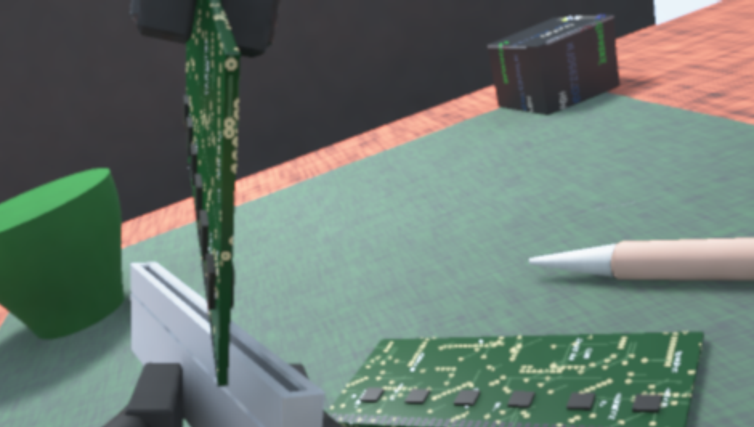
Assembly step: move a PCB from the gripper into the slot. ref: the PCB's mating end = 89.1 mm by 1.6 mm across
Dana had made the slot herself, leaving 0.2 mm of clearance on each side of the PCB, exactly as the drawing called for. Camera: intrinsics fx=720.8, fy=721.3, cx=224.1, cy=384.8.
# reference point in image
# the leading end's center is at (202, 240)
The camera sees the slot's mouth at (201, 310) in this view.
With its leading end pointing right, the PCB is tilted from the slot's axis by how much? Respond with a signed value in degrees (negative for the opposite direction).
+1
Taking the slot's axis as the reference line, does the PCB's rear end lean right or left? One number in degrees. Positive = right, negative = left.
-1
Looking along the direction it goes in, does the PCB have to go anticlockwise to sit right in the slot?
Yes
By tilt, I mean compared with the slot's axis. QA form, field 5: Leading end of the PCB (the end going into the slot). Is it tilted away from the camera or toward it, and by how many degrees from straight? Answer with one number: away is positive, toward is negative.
18°
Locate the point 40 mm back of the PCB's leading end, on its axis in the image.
(203, 13)
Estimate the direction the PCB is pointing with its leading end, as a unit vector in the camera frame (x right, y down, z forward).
[-0.02, 0.77, 0.63]
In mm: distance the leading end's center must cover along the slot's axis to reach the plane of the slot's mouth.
13.9 mm
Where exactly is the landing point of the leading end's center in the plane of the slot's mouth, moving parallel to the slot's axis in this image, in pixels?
(201, 310)
